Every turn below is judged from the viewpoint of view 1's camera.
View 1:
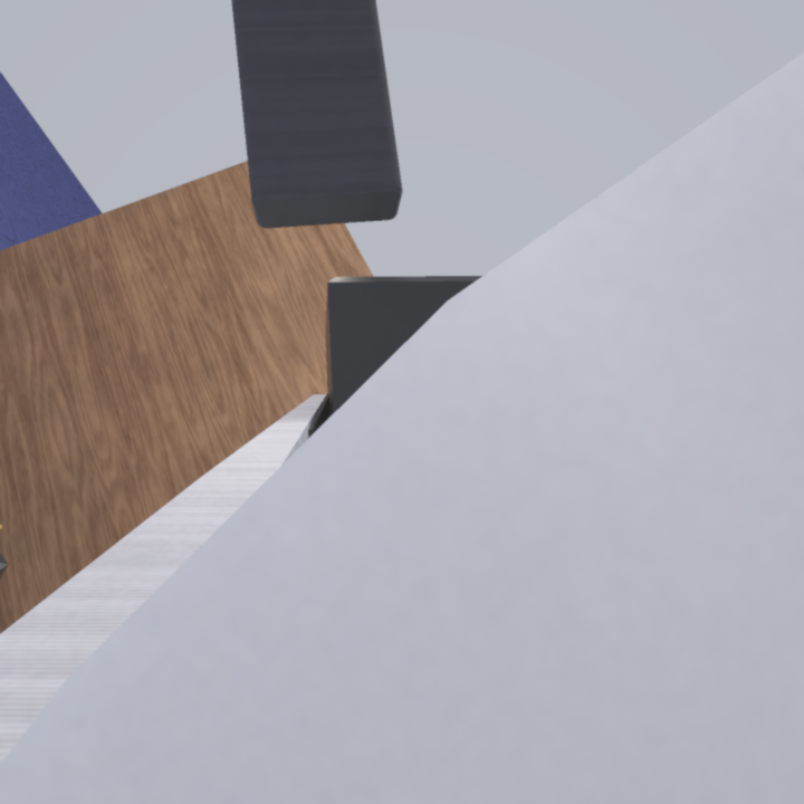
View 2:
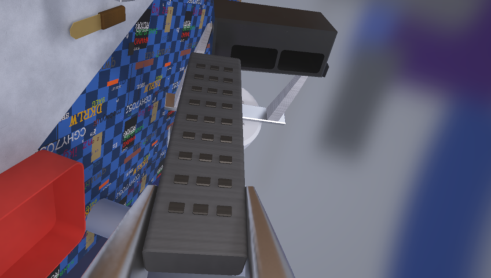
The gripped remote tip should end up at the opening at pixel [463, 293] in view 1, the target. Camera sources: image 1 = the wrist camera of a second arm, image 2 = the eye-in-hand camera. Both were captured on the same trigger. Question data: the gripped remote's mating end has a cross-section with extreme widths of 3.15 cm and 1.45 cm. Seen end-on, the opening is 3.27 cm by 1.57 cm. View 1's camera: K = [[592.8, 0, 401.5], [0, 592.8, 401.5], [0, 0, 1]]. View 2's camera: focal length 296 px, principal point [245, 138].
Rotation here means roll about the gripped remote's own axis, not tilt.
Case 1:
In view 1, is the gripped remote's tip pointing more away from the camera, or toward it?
Toward
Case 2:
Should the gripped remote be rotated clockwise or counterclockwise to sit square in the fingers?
Clockwise
